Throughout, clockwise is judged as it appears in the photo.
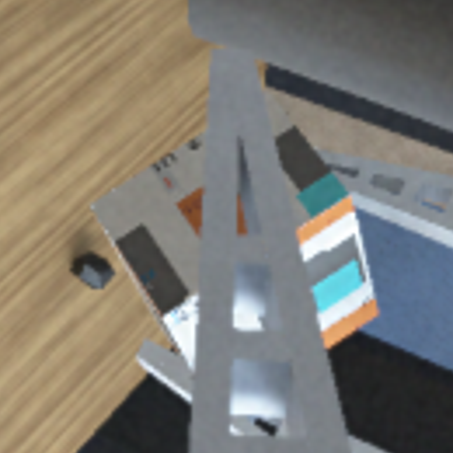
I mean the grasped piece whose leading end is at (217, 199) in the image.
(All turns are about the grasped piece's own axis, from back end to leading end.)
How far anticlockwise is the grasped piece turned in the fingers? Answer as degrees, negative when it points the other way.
-30
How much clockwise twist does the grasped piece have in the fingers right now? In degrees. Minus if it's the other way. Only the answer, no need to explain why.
30
